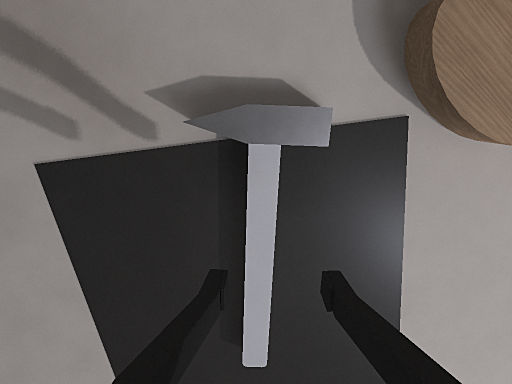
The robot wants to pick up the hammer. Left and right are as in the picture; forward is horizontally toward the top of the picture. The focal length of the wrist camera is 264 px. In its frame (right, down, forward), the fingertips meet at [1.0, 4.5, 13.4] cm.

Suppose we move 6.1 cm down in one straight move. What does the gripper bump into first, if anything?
Nothing

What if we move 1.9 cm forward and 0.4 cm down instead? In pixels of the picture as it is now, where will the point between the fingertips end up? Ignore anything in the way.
[275, 242]
